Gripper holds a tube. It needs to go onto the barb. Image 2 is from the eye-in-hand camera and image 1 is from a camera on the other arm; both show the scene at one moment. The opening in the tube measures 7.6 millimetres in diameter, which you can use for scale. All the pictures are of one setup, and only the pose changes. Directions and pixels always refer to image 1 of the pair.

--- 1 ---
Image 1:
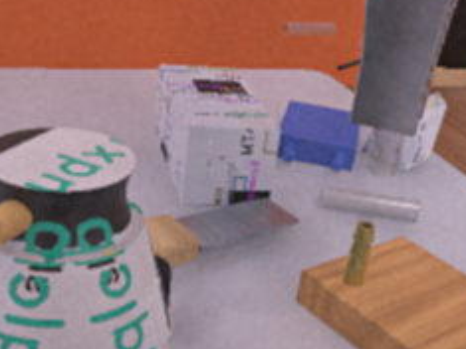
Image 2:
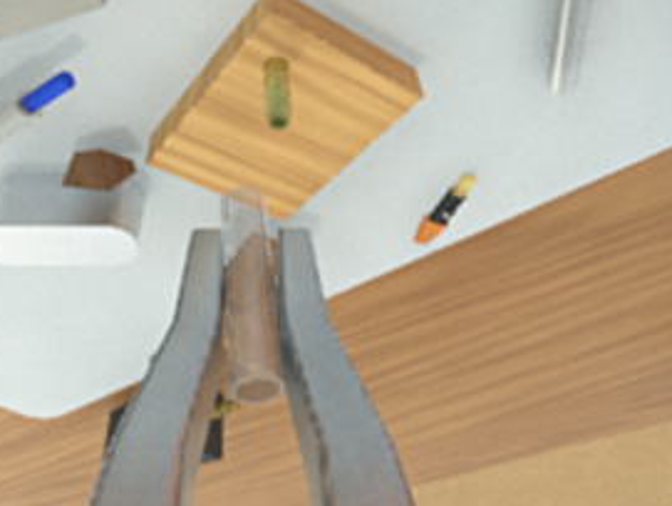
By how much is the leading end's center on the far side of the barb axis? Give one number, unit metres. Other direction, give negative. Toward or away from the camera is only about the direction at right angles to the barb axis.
-0.0088

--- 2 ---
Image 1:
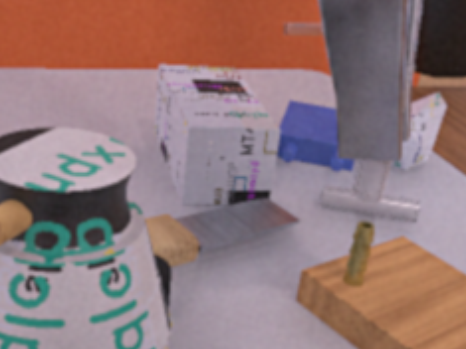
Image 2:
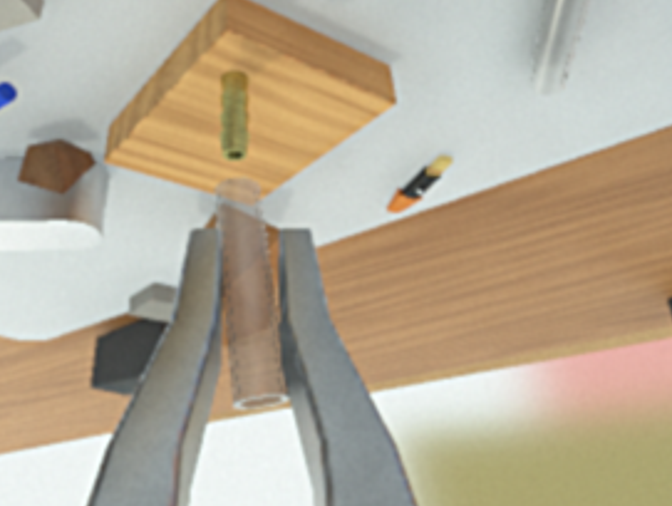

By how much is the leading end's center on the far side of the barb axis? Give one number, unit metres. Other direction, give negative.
0.0006
